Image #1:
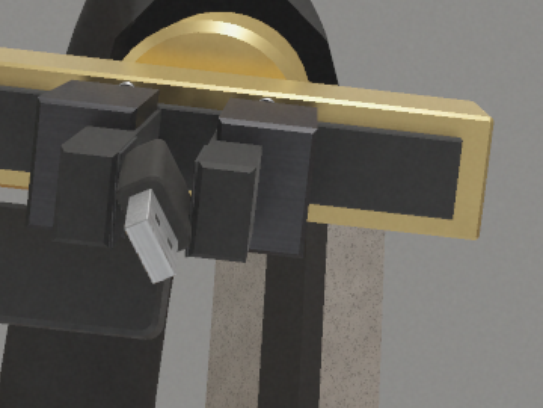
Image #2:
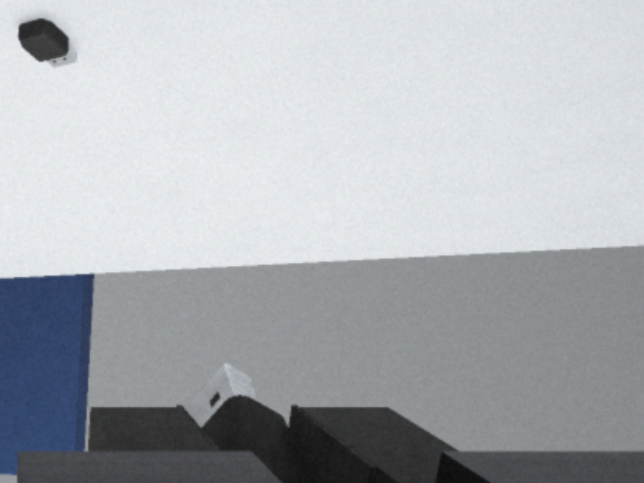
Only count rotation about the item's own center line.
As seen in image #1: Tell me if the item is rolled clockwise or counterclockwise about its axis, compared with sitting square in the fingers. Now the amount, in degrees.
28.2 degrees counterclockwise
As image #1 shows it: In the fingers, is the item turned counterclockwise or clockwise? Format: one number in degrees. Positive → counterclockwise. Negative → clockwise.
28.2
